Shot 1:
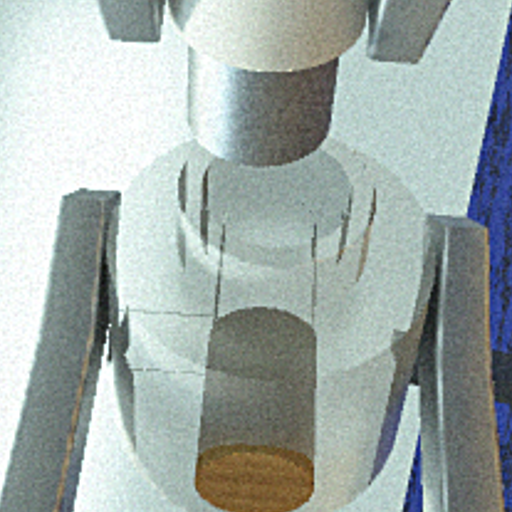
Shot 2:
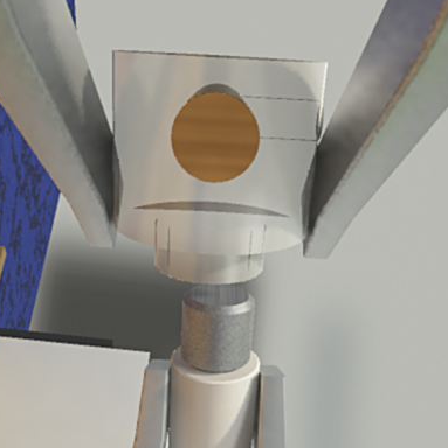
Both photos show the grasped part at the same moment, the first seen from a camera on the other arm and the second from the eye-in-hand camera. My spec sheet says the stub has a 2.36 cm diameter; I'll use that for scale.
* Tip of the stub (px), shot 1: (258, 123)
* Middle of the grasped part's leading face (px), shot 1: (277, 189)
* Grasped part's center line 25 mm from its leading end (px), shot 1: (268, 283)
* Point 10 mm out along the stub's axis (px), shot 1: (255, 166)
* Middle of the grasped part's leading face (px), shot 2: (208, 264)
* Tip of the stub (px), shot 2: (219, 294)
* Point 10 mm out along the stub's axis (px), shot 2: (221, 265)
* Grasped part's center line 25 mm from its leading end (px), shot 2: (212, 185)
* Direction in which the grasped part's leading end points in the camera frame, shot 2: [-0.05, 0.93, 0.35]
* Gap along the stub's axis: 0.011 m
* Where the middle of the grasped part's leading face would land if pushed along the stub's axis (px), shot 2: (206, 297)
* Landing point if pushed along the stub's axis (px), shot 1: (282, 141)
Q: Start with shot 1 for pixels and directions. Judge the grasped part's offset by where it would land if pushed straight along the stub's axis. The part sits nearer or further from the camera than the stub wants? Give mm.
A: Nearer, 4 mm.
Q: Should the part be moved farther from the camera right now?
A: Yes
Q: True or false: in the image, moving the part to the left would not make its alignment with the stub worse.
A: True
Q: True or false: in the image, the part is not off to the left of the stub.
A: True
